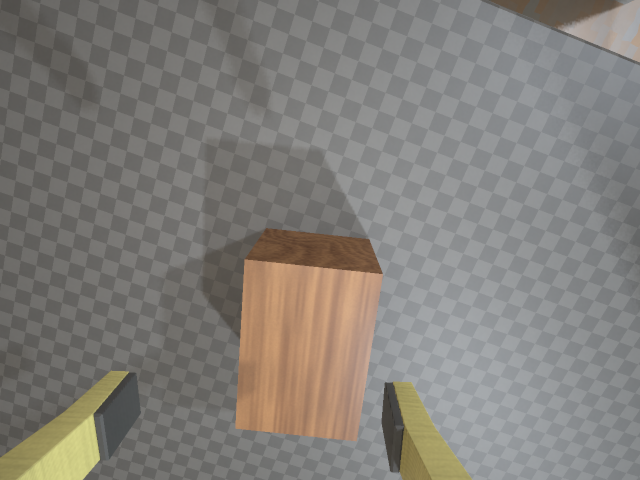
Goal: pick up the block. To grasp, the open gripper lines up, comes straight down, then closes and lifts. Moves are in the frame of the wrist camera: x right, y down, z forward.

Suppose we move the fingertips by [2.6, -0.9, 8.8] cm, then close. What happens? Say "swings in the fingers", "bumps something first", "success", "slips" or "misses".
bumps something first

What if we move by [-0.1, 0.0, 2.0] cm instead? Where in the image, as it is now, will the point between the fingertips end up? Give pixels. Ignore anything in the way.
[266, 372]

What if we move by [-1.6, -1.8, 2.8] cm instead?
[226, 314]

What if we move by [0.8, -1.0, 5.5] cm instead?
[298, 319]

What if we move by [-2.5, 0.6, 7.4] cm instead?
[231, 344]
